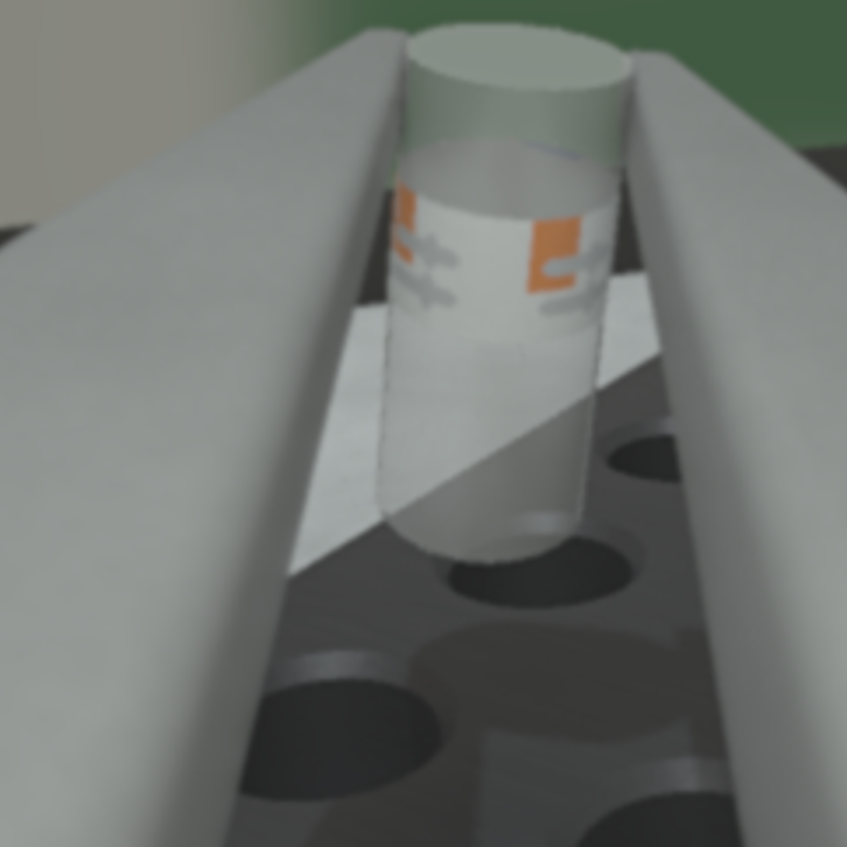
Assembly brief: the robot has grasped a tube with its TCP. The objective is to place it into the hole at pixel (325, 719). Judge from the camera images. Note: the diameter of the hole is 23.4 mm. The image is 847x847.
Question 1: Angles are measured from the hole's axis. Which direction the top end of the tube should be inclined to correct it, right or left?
It should be inclined to the left.
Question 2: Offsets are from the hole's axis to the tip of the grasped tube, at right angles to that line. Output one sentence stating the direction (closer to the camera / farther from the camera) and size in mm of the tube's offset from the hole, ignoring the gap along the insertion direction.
The tube is 4 mm farther from the camera.
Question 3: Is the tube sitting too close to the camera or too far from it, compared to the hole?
Too far
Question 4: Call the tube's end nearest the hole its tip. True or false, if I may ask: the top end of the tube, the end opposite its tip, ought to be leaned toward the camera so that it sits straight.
False
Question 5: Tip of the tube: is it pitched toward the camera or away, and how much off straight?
Away, 12°
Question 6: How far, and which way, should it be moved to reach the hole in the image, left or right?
17 mm left
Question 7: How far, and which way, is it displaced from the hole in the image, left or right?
17 mm right
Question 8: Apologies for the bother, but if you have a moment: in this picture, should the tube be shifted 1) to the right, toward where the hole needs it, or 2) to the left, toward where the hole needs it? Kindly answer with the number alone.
2
